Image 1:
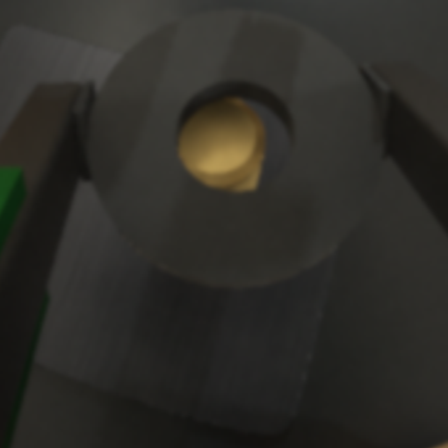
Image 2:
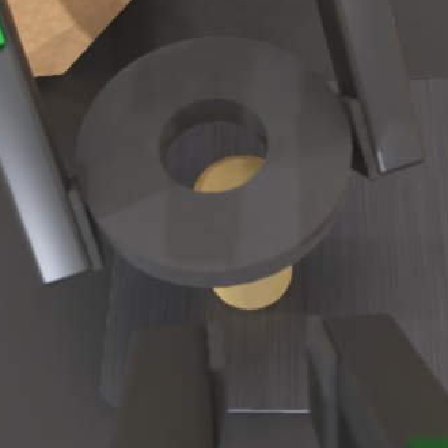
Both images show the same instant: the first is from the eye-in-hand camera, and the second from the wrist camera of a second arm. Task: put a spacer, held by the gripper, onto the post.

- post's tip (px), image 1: (215, 135)
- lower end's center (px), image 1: (234, 149)
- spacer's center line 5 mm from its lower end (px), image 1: (235, 138)
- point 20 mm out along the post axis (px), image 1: (216, 86)
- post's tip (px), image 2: (240, 192)
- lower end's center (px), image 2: (216, 165)
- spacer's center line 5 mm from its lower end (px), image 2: (214, 150)
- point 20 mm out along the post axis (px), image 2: (233, 134)
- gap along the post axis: 4 mm
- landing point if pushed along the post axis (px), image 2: (218, 177)
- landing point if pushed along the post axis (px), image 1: (233, 157)

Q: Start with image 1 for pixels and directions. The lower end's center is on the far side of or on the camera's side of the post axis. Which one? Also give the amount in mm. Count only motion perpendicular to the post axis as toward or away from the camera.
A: camera's side, 4 mm

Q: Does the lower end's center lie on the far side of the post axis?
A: no

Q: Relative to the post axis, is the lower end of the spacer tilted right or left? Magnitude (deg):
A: right, 1°

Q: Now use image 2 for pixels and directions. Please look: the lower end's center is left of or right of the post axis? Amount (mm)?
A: left, 4 mm

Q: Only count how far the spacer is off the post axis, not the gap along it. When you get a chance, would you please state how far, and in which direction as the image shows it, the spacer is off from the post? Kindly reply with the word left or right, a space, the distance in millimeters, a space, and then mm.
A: left 4 mm
